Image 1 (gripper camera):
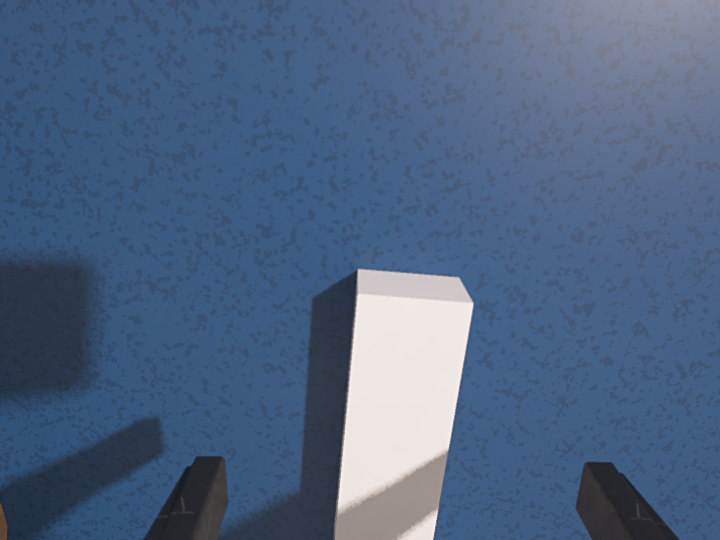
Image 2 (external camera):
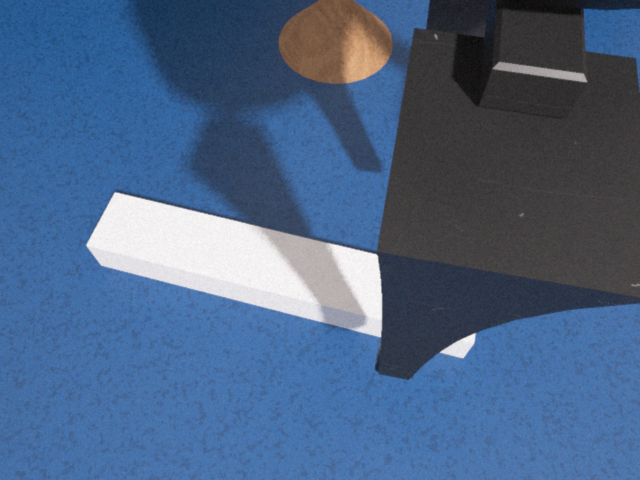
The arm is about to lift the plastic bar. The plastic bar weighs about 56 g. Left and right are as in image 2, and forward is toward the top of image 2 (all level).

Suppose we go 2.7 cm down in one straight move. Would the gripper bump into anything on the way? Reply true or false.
false
